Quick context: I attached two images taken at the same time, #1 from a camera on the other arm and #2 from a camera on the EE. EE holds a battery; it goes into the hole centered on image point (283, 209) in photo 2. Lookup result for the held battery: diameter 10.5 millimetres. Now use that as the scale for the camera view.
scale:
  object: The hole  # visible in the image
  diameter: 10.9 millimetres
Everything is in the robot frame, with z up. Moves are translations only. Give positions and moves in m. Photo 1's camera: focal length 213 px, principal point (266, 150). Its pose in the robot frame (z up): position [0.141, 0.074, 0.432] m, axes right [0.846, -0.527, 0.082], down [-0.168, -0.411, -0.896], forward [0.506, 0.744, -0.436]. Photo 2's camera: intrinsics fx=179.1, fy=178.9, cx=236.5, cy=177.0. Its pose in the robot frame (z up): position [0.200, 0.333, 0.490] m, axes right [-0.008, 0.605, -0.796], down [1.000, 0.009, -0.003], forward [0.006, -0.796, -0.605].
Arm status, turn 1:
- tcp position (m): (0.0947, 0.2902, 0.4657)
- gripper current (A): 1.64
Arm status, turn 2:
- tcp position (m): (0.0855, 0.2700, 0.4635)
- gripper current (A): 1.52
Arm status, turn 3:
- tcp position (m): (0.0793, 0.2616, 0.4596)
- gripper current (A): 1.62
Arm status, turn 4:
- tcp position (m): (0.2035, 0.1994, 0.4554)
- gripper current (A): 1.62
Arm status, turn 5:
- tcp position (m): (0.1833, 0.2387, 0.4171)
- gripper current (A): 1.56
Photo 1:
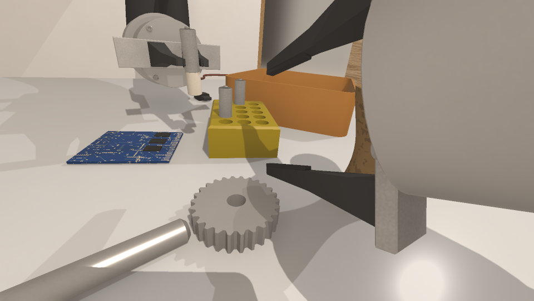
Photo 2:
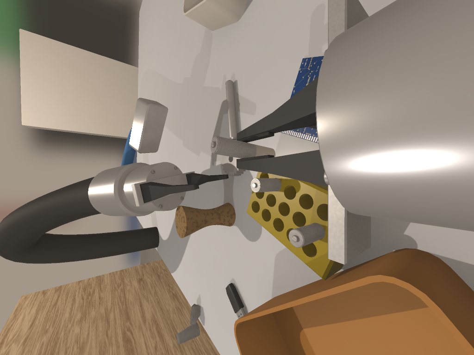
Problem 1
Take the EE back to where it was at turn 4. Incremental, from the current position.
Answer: (0.0202, -0.0393, 0.0383)
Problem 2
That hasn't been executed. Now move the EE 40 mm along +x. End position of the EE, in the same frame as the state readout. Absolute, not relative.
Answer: (0.2233, 0.2387, 0.4171)
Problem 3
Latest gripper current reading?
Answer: 1.56 A
